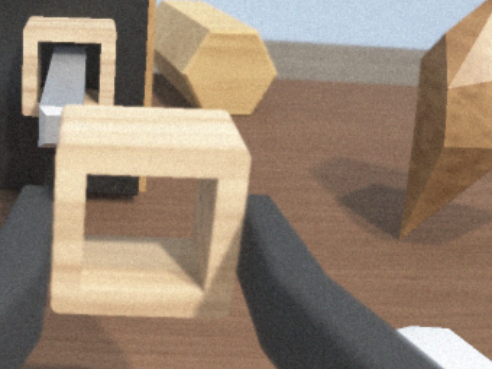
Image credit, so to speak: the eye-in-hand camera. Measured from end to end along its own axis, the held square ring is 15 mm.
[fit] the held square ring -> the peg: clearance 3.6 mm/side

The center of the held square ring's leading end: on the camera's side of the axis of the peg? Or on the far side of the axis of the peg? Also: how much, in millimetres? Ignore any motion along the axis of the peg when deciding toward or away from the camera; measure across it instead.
camera's side, 5 mm

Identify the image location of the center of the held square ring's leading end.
(141, 185)

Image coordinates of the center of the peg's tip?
(60, 129)

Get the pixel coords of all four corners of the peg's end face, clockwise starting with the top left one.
(45, 114), (75, 115), (74, 144), (44, 143)

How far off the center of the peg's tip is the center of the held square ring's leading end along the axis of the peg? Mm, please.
41 mm

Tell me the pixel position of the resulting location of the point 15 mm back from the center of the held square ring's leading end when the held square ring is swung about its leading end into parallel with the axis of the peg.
(147, 232)

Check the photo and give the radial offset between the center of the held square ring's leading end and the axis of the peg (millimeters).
14 mm
